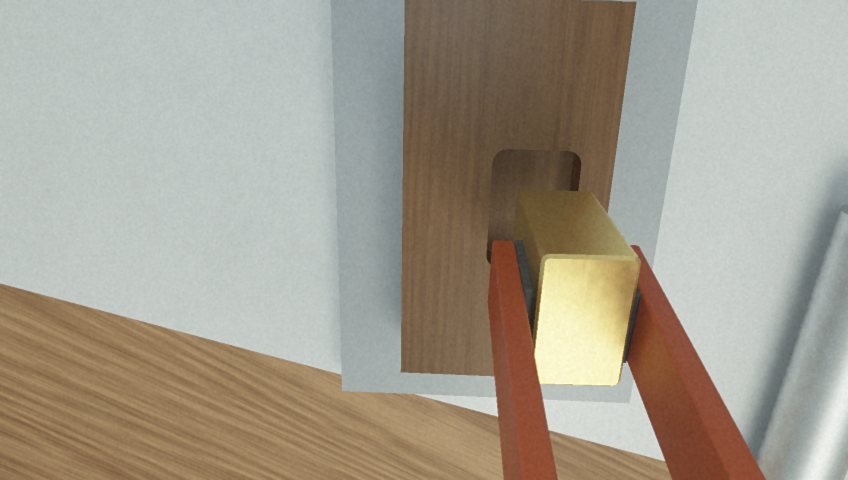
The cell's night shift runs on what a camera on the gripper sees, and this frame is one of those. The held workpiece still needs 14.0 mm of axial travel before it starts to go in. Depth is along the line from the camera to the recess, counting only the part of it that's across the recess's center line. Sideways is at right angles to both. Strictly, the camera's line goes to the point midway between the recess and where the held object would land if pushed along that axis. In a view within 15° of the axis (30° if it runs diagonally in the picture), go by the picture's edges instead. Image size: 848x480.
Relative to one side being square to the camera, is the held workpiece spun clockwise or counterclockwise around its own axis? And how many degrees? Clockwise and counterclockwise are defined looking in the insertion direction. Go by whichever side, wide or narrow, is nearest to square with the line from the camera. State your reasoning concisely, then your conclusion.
Across its leading end, its midline runs from [515, 244] to [584, 246]
Square to the camera, that would run from [517, 258] to [582, 231]
So it's rolled about 26° clockwise
So: 26 degrees clockwise

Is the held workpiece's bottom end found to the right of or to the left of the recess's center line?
right

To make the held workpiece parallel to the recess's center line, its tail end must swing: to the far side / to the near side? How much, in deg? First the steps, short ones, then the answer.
Leading end at [549, 245]
30 mm back along its center line: [575, 307]
If it were straight, that would be at [572, 302]
The difference has a component of 6.5 px to the far side
At about 4.59 px/mm, that's 6.5 / 4.59 = 1.4 mm
Its tail end leans asin(1.4 / 30) = 3° that way, so its leading end points to the near side
So: 3 degrees to the near side

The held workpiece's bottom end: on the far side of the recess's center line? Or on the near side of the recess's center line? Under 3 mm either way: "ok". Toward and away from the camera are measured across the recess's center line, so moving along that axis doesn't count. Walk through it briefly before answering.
Leading end at [549, 245], recess at [532, 211]
Gap along the axis ≈ 14.0 mm
Pushed straight in, it lands at [541, 225]
Its miss has a component of 15.8 px to the far side
Scale that way ≈ 3.63 px/mm
Offset = 15.8 / 3.63 = 4.4 mm
So: far side

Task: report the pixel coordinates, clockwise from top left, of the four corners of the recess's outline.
[493, 148], [583, 151], [569, 270], [485, 267]

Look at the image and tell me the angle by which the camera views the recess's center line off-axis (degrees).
20

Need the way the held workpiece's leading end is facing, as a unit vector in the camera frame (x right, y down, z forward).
[0.02, -0.40, 0.92]
